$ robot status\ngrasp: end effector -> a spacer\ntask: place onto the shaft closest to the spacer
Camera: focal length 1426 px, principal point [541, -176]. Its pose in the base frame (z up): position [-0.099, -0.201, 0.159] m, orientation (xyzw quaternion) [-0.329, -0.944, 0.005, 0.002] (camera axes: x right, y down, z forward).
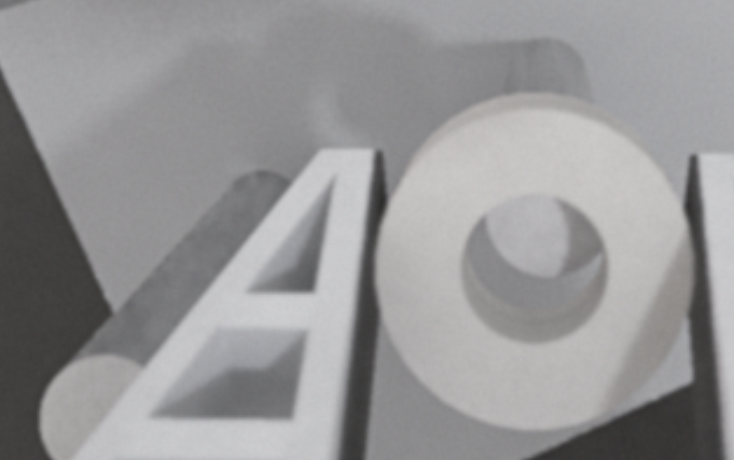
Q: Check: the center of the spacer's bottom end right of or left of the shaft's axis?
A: left
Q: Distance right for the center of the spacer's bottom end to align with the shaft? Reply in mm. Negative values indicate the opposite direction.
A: +1.0
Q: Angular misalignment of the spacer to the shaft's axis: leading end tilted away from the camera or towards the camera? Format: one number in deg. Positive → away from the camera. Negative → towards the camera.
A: +1
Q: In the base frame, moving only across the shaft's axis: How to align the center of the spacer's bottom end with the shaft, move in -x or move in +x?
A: -x
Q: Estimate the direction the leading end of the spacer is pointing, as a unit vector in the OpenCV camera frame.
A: [0.00, 0.03, 1.00]
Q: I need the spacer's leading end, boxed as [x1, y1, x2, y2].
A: [388, 92, 681, 388]
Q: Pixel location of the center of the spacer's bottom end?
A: [535, 239]
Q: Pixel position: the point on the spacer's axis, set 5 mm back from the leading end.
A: [534, 260]
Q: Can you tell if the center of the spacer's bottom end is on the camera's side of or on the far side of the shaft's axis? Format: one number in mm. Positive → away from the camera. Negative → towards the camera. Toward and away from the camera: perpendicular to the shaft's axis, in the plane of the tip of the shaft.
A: +1.7
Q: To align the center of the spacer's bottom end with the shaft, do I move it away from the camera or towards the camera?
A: towards
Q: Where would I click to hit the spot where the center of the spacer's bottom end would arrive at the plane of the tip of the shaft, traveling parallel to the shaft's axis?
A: [535, 238]
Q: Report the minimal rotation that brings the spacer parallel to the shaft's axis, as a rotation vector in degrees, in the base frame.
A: [-1, 1, 0]
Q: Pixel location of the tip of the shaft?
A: [550, 212]
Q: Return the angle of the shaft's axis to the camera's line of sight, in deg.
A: 15°
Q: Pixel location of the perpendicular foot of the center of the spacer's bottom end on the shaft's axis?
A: [550, 213]
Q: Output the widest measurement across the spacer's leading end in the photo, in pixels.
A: 296 px
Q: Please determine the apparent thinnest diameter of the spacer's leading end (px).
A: 291 px
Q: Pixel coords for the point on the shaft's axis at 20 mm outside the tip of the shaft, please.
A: [552, 310]
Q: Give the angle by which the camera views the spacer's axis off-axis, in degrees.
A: 14°
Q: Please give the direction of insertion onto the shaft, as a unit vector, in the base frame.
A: [0.00, 0.00, -1.00]
